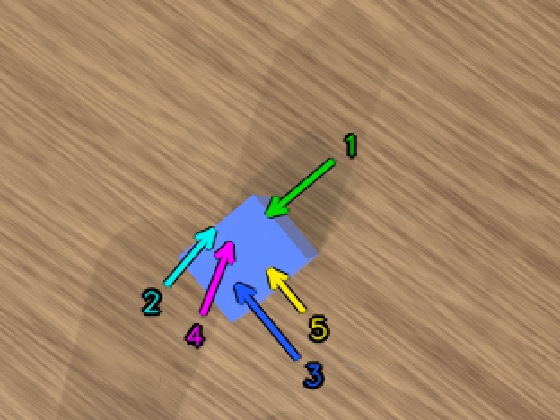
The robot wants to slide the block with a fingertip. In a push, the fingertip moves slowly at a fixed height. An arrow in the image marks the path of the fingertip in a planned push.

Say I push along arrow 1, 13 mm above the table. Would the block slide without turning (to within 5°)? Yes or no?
No
